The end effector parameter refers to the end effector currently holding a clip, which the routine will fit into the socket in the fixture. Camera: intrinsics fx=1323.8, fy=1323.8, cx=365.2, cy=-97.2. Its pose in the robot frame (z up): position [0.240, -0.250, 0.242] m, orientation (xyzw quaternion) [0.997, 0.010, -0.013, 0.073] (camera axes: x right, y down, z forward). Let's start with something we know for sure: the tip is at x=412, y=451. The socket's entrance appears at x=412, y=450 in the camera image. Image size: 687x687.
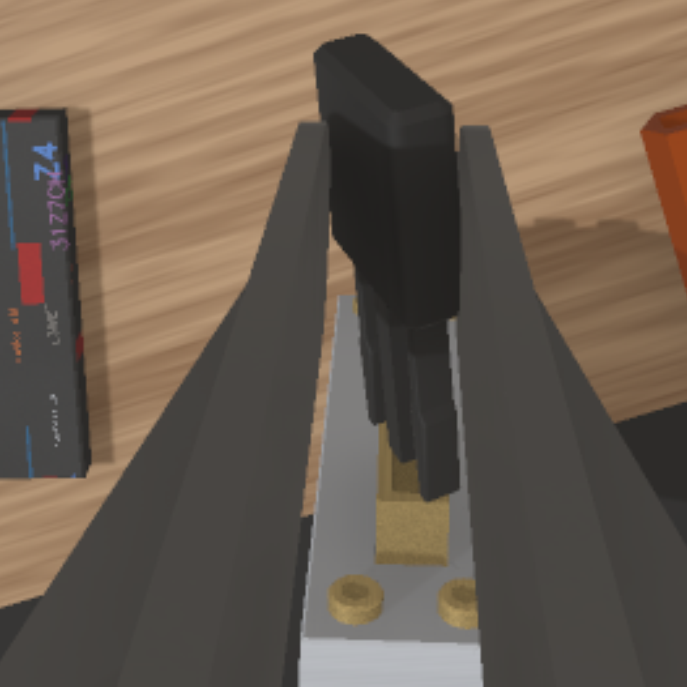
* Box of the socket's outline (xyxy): [391, 411, 434, 493]
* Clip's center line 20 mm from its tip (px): x=398, y=293
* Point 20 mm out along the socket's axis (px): x=416, y=290
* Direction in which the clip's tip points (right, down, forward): [0.08, 0.95, 0.30]
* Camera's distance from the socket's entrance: 17.0 cm
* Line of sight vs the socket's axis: 59°
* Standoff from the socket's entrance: 7.2 mm
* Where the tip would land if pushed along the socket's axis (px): x=411, y=512
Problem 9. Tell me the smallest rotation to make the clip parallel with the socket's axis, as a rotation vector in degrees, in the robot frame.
[-9, 0, -6]
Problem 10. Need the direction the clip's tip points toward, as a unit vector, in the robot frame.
[0.10, -0.98, -0.16]
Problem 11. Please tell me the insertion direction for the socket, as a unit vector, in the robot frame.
[0.00, -1.00, 0.00]
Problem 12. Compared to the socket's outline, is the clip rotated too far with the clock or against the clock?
against
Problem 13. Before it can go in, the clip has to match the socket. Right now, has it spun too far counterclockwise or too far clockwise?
counterclockwise
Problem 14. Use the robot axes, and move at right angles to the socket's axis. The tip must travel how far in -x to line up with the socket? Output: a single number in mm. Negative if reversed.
-0.2
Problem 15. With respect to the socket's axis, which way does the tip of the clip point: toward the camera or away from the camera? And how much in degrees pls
10° away
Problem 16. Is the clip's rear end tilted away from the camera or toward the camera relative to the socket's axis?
Toward
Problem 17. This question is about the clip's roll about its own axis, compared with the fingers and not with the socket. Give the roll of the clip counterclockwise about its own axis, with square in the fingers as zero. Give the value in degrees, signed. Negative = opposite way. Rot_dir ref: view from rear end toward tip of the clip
25
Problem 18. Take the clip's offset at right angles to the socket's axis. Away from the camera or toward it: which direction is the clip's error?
Toward the camera.
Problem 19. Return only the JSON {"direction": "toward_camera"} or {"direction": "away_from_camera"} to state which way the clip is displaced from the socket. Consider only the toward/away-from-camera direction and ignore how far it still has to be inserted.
{"direction": "toward_camera"}
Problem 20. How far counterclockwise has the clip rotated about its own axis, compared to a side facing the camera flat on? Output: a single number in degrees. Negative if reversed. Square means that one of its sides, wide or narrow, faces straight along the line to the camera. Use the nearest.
22
